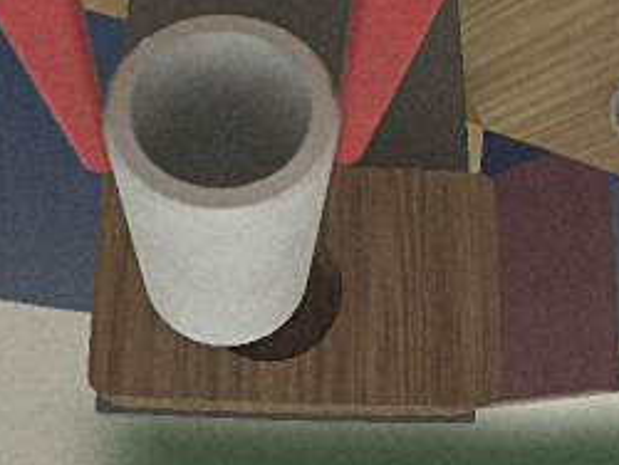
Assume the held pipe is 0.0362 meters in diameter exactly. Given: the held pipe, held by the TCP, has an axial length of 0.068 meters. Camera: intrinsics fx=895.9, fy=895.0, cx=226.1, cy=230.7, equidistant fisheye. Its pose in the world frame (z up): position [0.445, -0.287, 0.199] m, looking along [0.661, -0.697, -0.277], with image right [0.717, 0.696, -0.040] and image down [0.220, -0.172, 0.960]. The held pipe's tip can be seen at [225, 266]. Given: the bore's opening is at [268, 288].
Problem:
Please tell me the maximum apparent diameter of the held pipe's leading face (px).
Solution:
164
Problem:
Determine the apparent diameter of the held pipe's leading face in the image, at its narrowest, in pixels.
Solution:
153
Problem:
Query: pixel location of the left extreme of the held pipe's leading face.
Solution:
[143, 266]
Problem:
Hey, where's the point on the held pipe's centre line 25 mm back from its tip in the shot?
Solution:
[224, 220]
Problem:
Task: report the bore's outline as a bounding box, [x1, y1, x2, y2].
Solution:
[195, 218, 341, 361]
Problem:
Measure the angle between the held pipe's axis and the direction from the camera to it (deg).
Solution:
21
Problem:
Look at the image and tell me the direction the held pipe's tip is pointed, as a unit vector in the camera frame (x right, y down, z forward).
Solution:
[0.01, 0.39, 0.92]
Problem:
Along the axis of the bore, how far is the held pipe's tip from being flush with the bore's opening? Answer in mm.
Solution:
Hard to tell from nearly end-on: roughly 19 to 42 mm. A side view would help.
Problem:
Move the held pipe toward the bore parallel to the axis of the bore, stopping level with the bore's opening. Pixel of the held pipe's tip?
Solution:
[225, 290]
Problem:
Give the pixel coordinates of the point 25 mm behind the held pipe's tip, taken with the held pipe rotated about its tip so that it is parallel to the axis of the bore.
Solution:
[225, 234]
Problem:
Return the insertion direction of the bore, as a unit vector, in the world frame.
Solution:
[0.69, -0.72, 0.00]
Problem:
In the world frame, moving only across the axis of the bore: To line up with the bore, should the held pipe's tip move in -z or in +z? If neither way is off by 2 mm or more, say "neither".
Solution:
neither
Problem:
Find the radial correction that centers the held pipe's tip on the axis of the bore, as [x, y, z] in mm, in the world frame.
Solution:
[7.7, 7.4, -0.8]
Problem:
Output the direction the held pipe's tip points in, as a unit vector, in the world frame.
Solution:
[0.70, -0.70, 0.12]
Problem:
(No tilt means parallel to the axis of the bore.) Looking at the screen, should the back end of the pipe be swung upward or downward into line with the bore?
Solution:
downward
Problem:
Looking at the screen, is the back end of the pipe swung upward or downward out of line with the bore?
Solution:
upward
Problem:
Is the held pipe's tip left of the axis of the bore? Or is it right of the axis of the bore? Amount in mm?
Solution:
11 mm left
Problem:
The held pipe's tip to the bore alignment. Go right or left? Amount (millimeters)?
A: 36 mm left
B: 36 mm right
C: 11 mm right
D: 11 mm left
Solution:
C
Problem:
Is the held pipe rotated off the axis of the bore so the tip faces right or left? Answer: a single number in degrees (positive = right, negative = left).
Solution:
+1
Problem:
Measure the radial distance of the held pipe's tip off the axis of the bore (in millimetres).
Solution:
11
